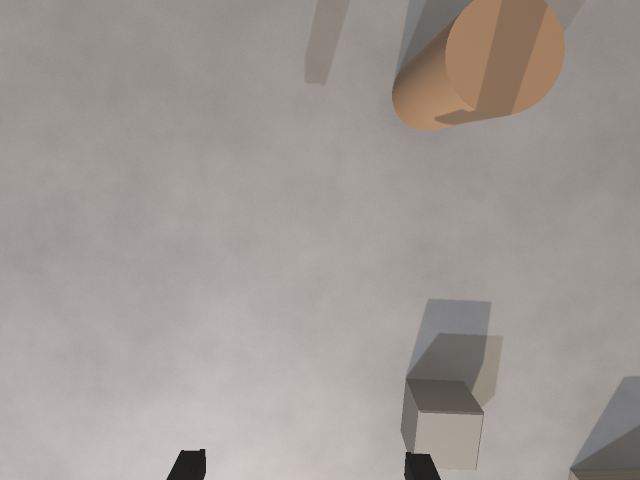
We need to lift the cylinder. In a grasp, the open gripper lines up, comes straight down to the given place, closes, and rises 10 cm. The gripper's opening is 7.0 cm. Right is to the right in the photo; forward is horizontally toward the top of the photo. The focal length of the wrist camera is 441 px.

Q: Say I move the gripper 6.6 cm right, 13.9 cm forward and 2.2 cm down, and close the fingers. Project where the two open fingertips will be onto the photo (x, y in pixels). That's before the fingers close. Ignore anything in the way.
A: (395, 54) and (597, 61)

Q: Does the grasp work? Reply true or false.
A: true

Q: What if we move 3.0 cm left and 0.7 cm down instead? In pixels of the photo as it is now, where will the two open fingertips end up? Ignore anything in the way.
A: (127, 447) and (318, 450)

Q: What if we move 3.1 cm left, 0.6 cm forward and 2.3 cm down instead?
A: (140, 408) and (316, 410)
